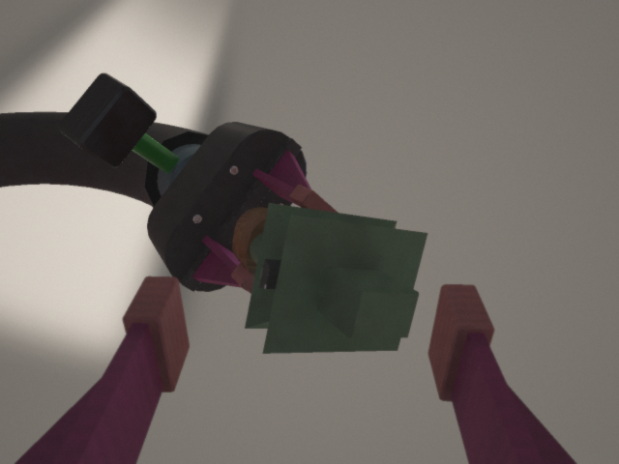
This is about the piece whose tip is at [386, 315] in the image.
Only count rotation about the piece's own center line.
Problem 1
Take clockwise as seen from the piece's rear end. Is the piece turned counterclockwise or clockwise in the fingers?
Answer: clockwise

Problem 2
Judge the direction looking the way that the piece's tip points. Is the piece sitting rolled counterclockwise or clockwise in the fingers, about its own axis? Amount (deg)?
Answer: clockwise, 28 degrees
